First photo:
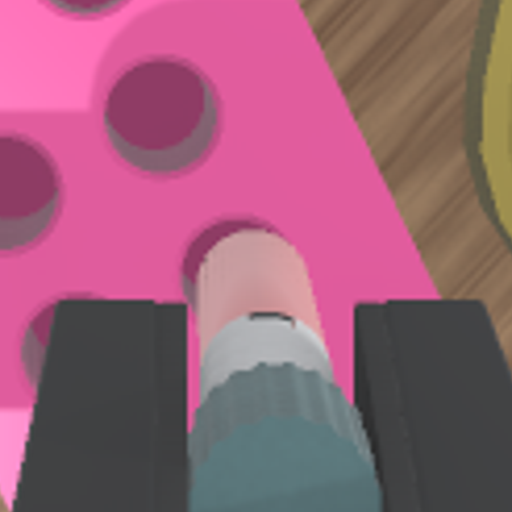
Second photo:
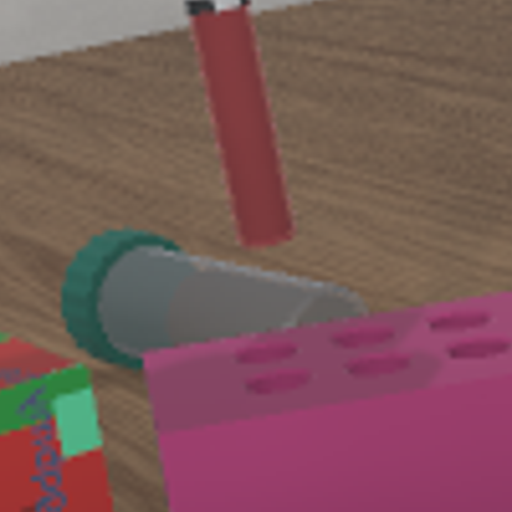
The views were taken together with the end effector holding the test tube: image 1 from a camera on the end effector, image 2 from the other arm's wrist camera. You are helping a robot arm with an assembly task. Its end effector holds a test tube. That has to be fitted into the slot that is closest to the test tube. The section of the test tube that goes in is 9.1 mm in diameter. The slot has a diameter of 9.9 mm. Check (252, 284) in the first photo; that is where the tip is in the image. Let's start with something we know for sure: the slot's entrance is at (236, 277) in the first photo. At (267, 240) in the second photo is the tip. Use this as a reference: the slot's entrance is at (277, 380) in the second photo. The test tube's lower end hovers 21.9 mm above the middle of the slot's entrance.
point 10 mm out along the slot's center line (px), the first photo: (242, 290)
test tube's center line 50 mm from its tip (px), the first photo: (273, 431)
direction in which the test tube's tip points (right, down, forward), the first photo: [0.00, -0.02, 1.00]
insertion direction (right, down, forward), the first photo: [-0.02, 0.06, 1.00]
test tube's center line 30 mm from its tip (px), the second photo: (225, 38)
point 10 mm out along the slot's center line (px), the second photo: (268, 317)
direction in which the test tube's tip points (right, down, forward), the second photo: [0.18, 0.94, 0.28]
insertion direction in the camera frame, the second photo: [0.12, 0.94, 0.33]
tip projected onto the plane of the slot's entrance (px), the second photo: (288, 381)
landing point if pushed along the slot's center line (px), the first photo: (240, 256)

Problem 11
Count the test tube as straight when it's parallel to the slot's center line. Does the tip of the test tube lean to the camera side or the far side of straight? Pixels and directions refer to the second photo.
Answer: It leans to the camera side, by 2.9°.

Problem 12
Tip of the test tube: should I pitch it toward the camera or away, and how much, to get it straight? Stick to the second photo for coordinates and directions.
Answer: Away, 2.9°

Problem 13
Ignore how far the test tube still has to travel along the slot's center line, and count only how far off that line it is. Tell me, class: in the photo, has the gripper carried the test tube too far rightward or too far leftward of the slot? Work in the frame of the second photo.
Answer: It has carried it too far rightward.

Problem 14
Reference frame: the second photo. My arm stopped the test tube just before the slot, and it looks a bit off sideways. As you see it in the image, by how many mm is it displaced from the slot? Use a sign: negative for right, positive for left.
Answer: -1.6 mm

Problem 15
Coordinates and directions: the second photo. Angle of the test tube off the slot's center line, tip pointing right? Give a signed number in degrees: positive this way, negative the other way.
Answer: 3.5

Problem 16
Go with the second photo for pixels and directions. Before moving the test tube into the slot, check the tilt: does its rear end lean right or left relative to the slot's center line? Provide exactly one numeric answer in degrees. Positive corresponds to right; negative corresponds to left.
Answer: -3.5
